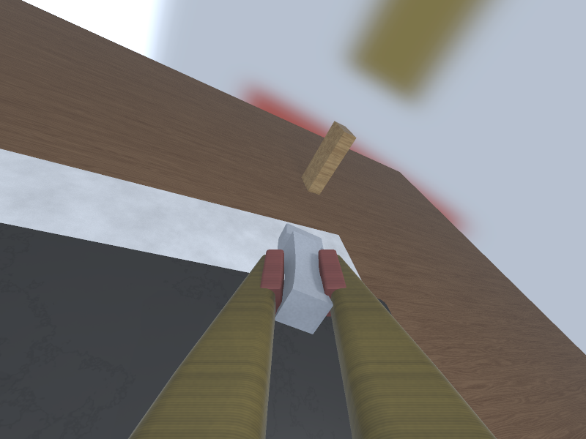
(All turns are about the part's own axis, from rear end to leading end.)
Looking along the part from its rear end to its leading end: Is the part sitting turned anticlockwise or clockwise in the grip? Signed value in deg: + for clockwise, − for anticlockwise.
+26
